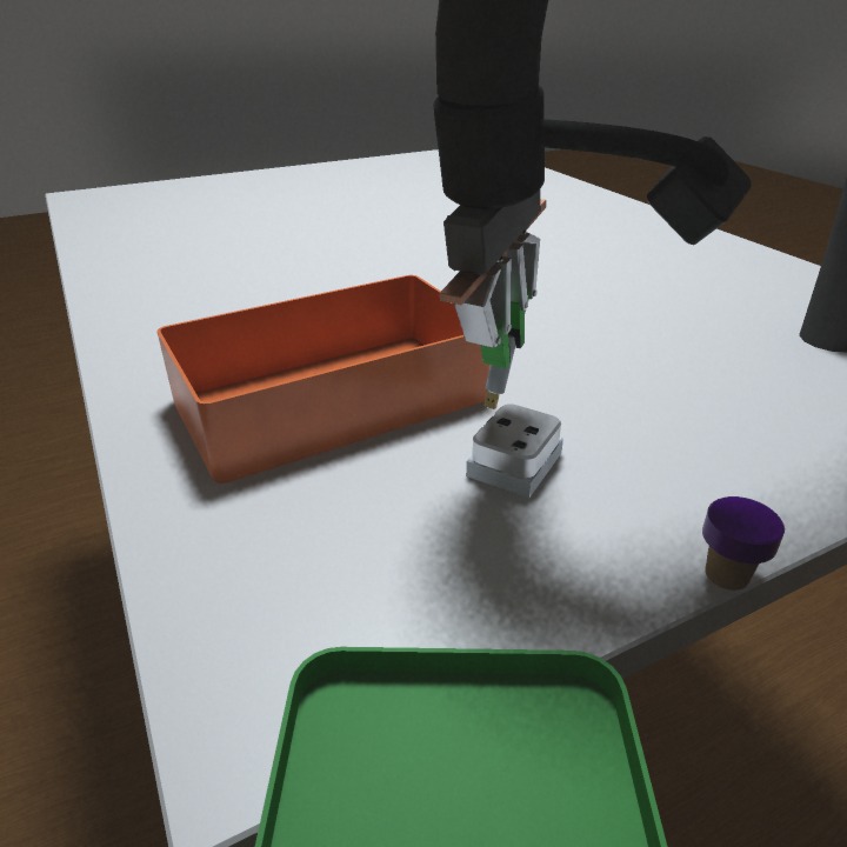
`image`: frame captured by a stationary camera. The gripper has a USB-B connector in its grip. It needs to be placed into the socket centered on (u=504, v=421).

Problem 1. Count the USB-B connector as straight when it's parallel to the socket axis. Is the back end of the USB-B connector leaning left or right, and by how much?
Right, 9°
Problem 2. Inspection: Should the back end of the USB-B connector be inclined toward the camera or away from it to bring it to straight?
The back end should be inclined 16° toward the camera.
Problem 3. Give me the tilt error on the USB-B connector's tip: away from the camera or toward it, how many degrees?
Toward the camera, 16°
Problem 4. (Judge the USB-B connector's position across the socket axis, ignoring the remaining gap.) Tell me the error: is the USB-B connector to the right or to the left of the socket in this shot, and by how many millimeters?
To the left, 10.4 millimeters
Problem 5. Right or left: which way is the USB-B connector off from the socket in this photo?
It's off to the left.
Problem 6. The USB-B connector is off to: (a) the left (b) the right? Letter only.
a
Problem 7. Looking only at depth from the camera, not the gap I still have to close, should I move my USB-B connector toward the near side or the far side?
Toward the near side.
